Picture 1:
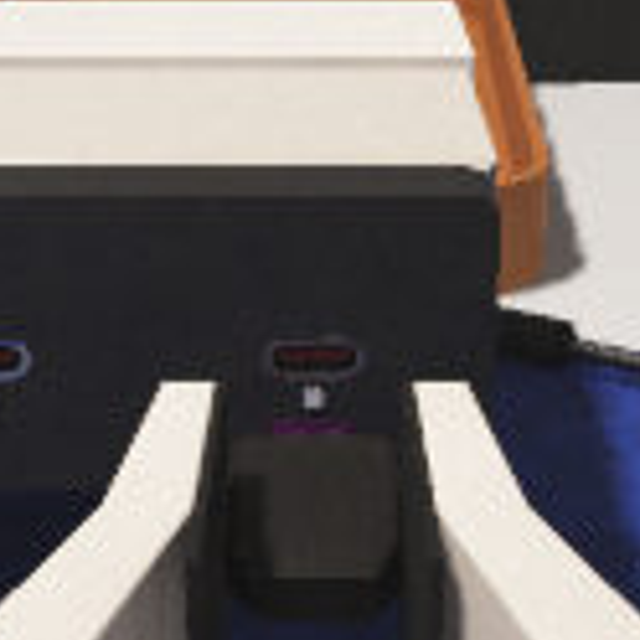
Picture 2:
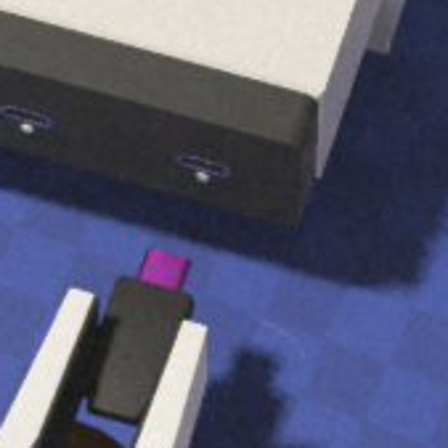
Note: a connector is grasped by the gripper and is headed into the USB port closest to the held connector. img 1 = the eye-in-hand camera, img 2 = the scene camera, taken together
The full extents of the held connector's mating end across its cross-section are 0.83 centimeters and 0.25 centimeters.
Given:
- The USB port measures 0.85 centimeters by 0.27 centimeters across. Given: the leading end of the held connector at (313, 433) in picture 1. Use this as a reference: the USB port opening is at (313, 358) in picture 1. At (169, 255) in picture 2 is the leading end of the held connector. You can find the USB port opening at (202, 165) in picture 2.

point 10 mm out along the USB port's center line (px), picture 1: (313, 397)
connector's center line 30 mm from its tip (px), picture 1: (315, 590)
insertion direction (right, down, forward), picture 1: [0.00, -0.42, 0.91]
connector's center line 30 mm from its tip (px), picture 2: (115, 407)
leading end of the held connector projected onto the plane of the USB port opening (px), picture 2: (202, 165)
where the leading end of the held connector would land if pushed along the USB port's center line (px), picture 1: (312, 358)
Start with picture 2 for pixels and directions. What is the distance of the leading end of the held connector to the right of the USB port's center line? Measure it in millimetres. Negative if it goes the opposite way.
-0.1
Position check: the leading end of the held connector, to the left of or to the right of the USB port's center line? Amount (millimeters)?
left, 0.1 mm
